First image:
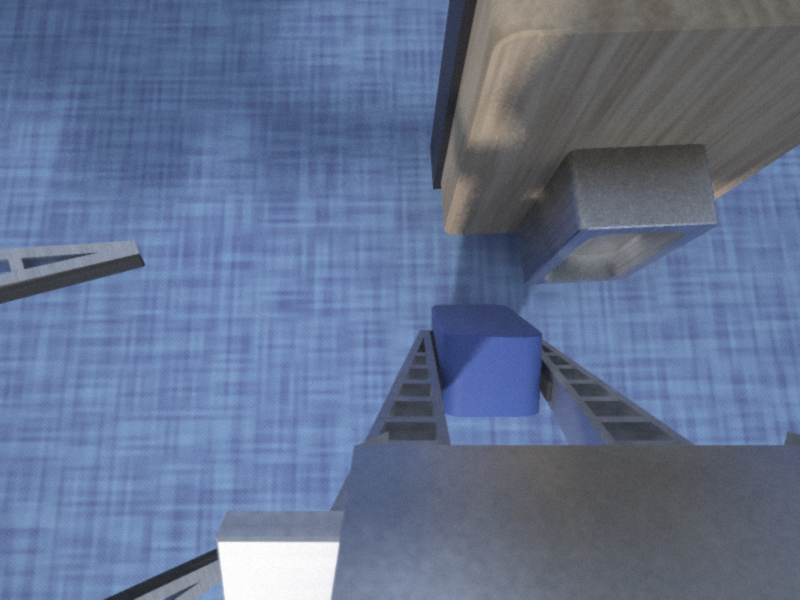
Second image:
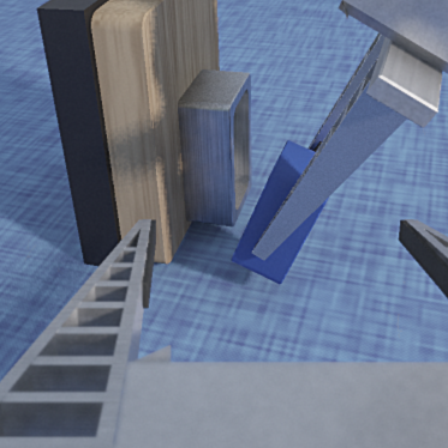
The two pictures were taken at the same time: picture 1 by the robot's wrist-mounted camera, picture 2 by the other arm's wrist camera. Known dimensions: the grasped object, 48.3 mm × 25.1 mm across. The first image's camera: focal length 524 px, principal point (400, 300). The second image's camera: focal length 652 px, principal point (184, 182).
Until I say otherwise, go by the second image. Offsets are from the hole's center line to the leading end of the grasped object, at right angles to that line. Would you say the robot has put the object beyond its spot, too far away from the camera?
No

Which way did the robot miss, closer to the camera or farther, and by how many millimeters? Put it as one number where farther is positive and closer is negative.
-34 mm

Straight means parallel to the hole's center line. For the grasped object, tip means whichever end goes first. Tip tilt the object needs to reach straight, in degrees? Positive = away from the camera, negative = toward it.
+9°

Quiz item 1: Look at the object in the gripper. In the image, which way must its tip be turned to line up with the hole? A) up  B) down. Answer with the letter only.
B

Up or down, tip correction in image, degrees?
Down 19°
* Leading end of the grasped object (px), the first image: (479, 317)
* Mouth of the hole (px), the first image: (605, 259)
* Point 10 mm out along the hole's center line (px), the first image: (609, 292)
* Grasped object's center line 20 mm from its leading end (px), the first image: (478, 384)
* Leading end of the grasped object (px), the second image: (258, 201)
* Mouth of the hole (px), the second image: (242, 150)
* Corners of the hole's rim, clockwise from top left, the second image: (248, 85), (249, 183), (235, 214), (233, 112)
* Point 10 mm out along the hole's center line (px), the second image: (265, 153)
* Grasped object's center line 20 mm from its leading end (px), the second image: (308, 225)
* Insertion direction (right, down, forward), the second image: [-0.95, -0.12, 0.29]
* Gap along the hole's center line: 16 mm
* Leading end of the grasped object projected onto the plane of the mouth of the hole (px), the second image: (217, 196)
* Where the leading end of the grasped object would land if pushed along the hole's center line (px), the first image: (475, 264)

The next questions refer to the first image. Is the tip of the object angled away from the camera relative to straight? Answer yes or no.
no

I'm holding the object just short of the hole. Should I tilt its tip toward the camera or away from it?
Away from the camera.
